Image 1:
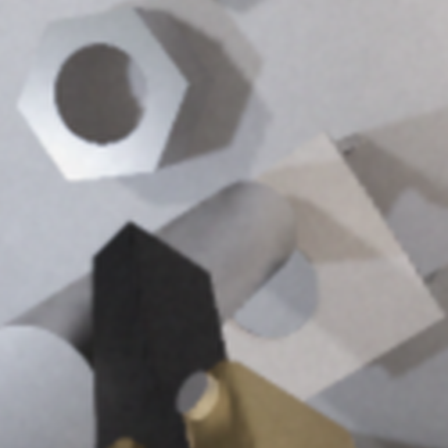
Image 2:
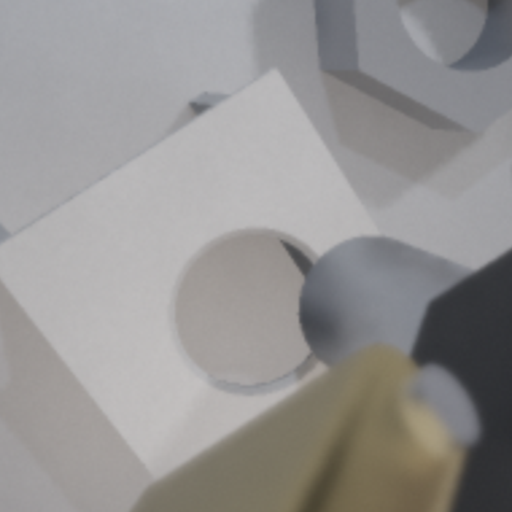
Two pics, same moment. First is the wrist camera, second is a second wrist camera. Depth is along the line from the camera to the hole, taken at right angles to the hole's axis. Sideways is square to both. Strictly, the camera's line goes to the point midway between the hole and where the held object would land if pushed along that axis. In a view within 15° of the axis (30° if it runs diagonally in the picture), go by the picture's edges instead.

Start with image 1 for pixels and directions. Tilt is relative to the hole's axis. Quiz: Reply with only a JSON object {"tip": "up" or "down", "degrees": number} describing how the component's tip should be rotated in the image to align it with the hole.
{"tip": "down", "degrees": 4}
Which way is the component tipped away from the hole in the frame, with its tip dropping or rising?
rising
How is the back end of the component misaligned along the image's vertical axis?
Tilted down
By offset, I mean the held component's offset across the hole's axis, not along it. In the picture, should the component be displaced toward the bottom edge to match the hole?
Yes
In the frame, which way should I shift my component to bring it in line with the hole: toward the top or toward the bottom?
bottom
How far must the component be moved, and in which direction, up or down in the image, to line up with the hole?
13.9 mm down
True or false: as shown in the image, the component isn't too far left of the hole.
False
